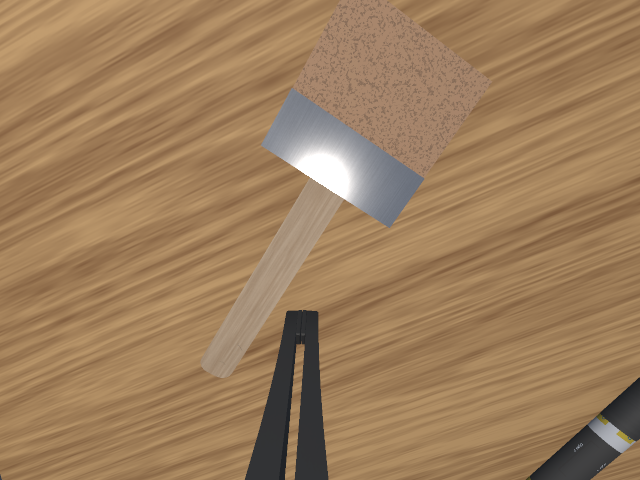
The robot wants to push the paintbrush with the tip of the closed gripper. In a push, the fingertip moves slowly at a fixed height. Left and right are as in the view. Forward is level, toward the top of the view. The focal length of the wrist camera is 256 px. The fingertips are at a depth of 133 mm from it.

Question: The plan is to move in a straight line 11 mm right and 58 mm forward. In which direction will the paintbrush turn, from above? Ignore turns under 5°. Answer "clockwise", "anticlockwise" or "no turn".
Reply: clockwise

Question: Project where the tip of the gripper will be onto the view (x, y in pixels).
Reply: (325, 202)

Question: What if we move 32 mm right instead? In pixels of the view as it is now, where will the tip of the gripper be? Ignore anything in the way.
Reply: (364, 314)

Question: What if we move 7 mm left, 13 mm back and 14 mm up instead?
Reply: (285, 354)

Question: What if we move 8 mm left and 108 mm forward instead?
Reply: (279, 80)
